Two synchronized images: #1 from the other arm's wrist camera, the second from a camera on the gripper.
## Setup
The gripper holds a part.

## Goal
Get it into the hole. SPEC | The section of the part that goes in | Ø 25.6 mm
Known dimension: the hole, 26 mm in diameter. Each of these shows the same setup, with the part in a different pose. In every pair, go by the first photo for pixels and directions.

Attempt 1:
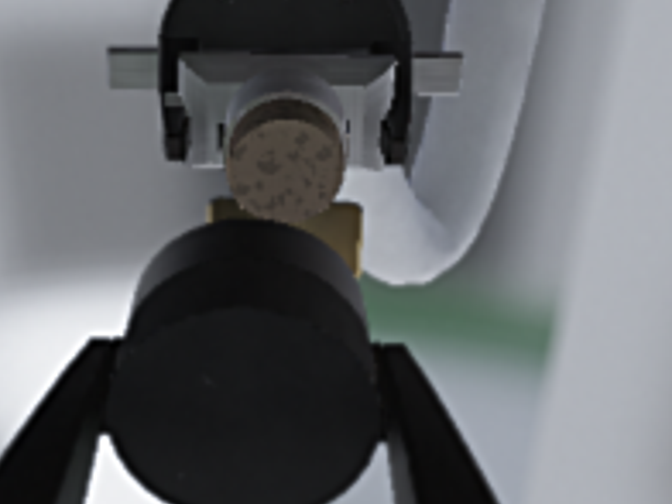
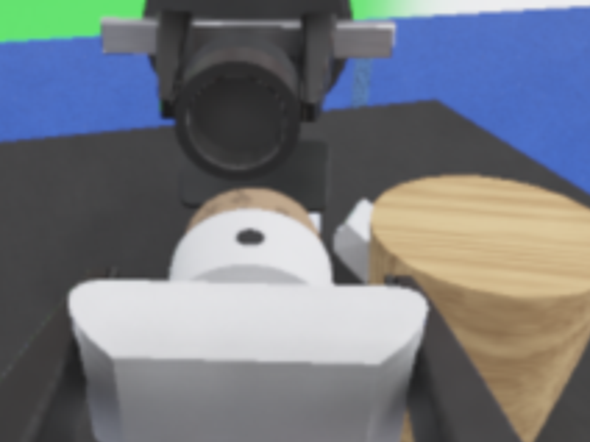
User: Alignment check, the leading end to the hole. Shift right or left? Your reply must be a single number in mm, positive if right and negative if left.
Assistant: -6.1

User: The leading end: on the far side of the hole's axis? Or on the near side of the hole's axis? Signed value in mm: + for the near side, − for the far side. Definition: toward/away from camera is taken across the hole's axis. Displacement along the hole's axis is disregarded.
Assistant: -4.3
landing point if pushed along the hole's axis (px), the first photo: (288, 348)
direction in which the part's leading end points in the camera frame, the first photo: [-0.04, 0.57, -0.82]

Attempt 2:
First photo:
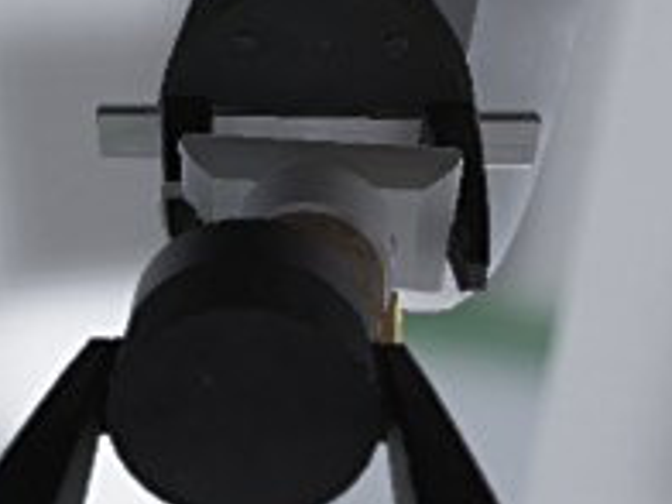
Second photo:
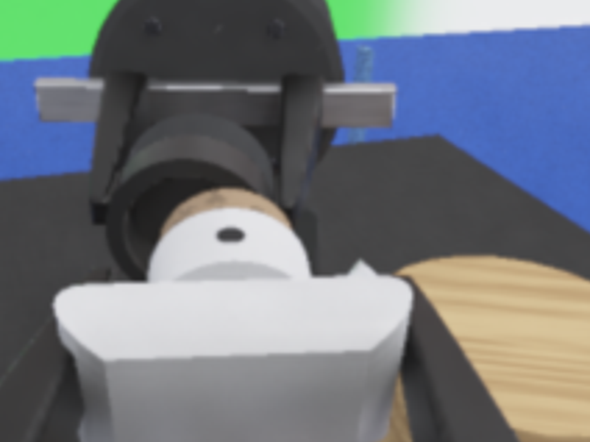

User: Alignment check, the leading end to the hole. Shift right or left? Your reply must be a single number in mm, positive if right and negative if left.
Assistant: -8.2

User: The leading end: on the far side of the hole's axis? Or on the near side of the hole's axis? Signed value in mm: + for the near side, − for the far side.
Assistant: -3.9
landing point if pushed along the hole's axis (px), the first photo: (303, 345)
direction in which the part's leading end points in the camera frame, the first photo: [-0.13, 0.56, -0.82]

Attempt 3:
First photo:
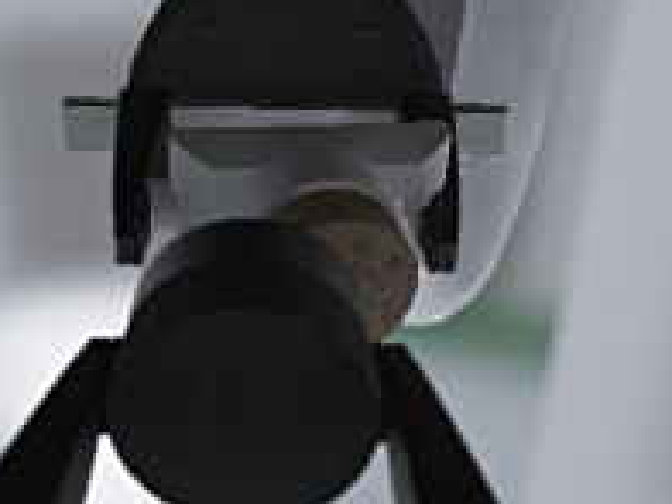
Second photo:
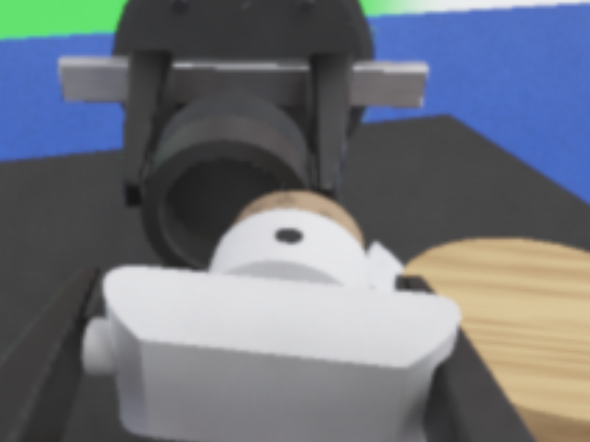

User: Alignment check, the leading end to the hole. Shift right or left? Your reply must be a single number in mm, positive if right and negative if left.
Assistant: -13.9
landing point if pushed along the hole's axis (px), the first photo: (343, 322)
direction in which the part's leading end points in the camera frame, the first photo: [0.09, 0.53, -0.84]

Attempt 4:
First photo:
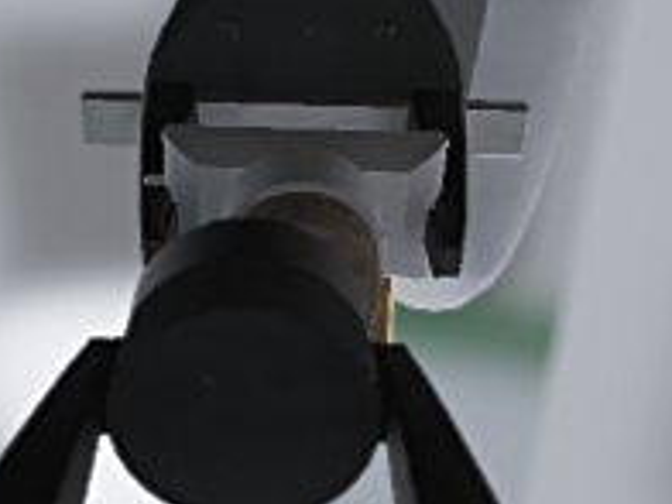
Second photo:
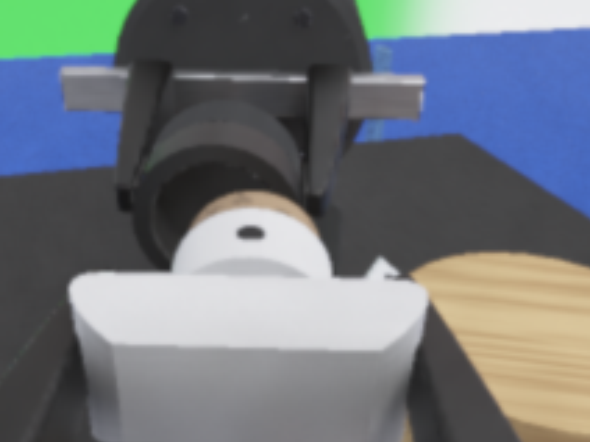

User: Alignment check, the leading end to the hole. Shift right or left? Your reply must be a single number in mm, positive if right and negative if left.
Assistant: -7.9
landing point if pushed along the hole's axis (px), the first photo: (302, 324)
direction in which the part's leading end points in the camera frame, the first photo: [-0.06, 0.53, -0.85]

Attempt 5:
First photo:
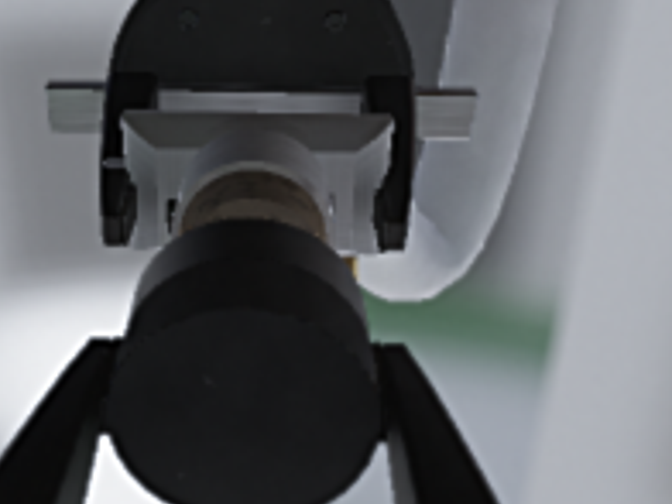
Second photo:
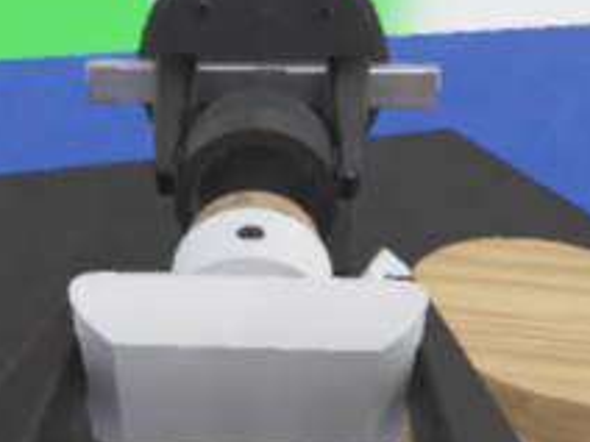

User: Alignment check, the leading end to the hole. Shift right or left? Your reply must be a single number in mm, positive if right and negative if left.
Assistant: 0.0

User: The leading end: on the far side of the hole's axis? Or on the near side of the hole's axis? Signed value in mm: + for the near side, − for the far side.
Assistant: 0.0
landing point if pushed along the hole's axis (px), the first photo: (248, 323)
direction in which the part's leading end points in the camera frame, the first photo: [-0.03, 0.53, -0.85]
